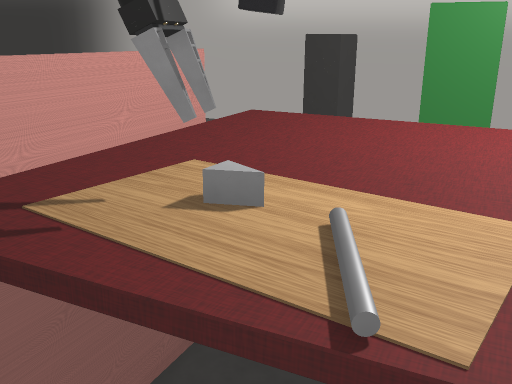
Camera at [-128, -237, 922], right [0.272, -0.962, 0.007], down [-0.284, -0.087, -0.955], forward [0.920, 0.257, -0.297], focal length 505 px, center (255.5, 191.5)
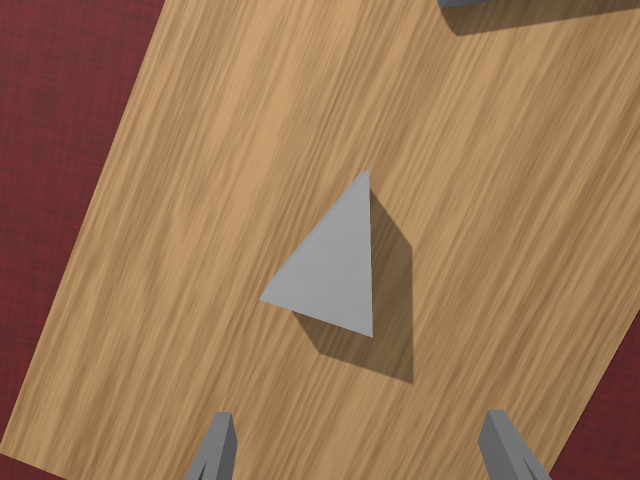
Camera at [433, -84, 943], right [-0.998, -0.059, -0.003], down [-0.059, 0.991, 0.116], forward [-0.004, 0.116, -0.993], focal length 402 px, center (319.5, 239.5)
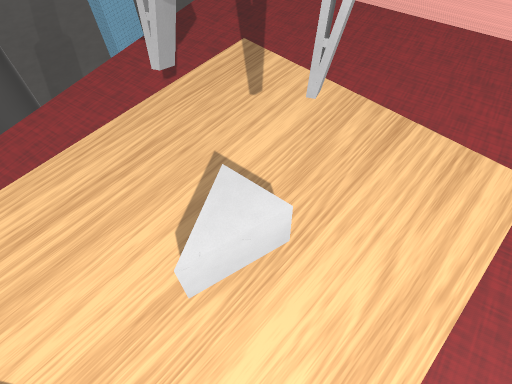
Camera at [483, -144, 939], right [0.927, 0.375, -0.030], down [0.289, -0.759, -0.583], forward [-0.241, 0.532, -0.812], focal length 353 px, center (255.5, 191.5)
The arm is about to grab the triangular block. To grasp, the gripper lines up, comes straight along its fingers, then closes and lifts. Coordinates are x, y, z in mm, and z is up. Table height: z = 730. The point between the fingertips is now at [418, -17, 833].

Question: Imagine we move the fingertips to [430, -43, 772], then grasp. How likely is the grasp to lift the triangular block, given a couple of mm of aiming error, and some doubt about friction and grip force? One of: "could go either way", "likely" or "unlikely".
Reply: could go either way
